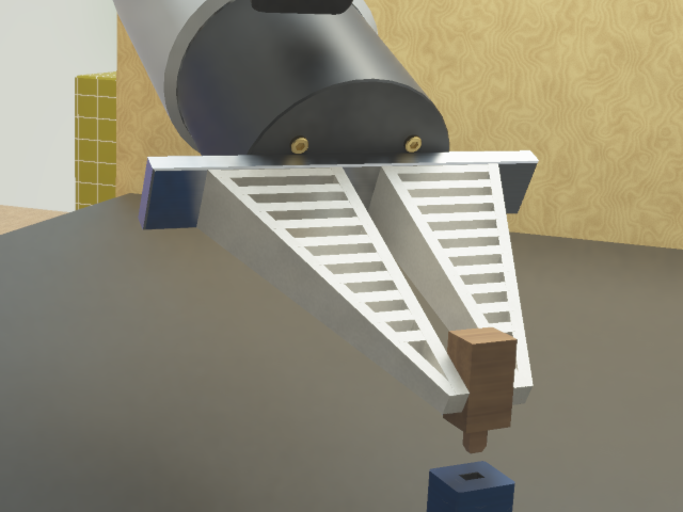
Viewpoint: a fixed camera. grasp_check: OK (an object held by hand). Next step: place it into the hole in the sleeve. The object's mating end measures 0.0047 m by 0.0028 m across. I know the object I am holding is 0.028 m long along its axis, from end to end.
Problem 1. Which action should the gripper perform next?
It's lined up and straight, so guide it straight in.

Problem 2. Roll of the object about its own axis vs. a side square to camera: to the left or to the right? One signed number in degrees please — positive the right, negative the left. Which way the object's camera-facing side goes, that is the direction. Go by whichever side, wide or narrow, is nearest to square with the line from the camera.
34

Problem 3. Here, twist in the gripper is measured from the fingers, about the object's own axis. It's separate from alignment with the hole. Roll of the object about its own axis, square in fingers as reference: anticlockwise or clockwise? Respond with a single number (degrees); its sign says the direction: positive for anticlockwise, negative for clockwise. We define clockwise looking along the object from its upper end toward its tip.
0

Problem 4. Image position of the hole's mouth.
(471, 476)

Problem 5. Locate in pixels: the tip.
(474, 451)

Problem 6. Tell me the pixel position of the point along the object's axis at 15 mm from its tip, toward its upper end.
(478, 389)

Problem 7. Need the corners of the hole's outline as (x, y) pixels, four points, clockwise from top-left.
(459, 475), (477, 472), (484, 477), (466, 480)

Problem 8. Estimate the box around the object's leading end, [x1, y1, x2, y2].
[466, 449, 482, 453]

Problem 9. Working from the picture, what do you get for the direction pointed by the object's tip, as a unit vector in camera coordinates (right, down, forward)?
[-0.04, 0.97, 0.22]

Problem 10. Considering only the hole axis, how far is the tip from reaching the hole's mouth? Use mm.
6 mm

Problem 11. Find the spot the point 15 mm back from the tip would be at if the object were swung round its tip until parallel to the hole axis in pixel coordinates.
(479, 389)

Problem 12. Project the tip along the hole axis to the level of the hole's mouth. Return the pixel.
(472, 476)
